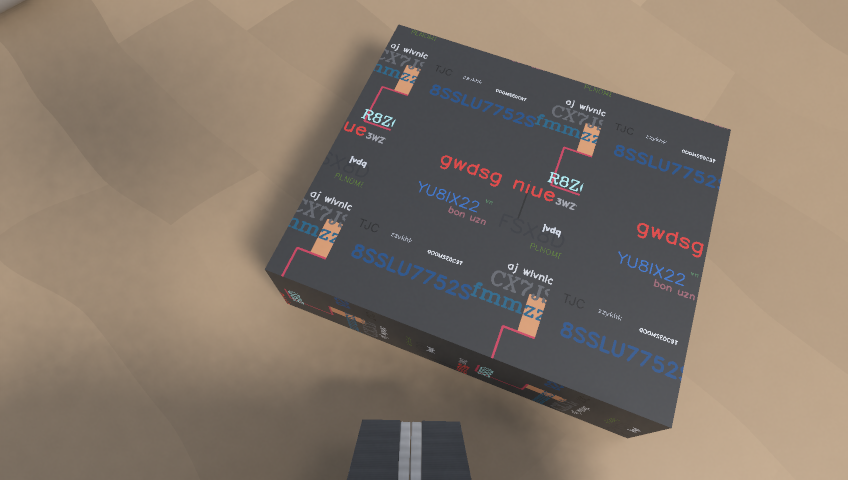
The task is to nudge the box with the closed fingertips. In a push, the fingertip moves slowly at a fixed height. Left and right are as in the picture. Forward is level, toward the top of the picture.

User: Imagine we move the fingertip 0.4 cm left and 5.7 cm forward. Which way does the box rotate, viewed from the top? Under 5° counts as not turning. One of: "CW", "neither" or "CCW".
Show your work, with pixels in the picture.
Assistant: The push goes from (410, 442) to (397, 214).
In the picture, it goes mostly up.
The center of mass is at (505, 217). Projected to the push's height, it's at (510, 205).
The push's line passes left of the center of mass.
Pushing up, left of the center of mass, turns it clockwise.
Answer: CW
